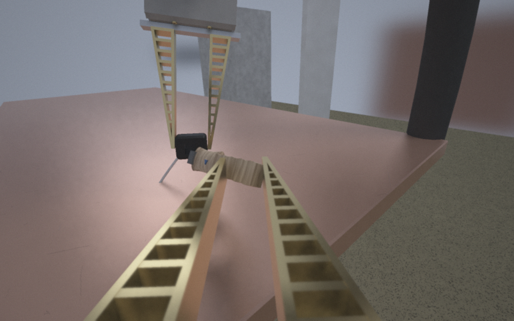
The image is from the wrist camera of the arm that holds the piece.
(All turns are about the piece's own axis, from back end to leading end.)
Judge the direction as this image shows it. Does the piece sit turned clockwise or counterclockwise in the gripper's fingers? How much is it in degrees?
clockwise, 22°
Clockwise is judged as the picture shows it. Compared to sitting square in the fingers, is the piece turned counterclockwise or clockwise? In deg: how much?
clockwise, 22°
